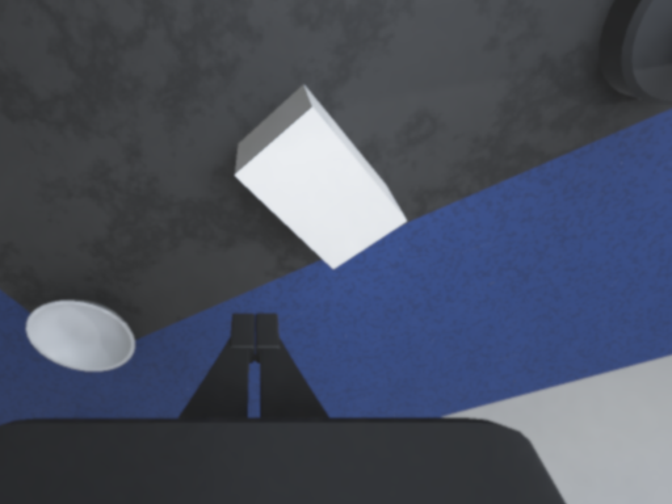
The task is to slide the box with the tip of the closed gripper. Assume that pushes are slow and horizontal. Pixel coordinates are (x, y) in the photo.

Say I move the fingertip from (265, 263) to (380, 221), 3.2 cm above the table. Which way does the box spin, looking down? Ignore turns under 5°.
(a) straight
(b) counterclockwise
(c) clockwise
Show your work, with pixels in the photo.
In the photo, it goes mostly right.
The center of mass is at (319, 180). Projected to the push's height, it's at (321, 187).
The push's line passes below the center of mass.
Pushing right, below the center of mass, turns it counterclockwise.
Answer: b
